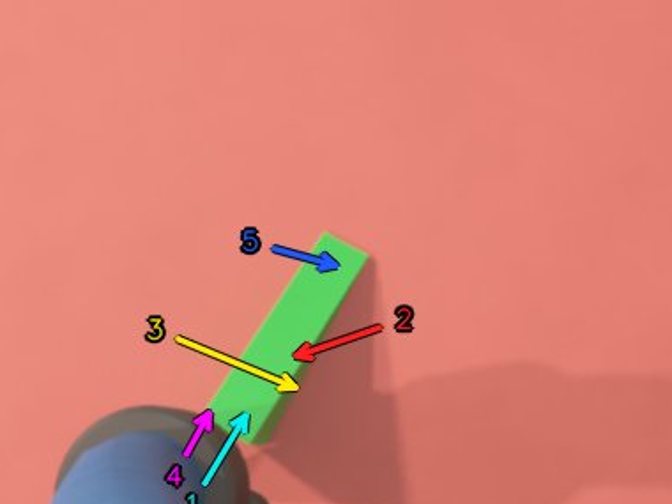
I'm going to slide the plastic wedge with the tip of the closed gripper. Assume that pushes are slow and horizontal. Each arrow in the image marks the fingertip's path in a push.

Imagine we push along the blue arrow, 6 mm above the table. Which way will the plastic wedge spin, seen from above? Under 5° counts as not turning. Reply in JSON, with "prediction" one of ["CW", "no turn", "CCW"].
{"prediction": "CW"}
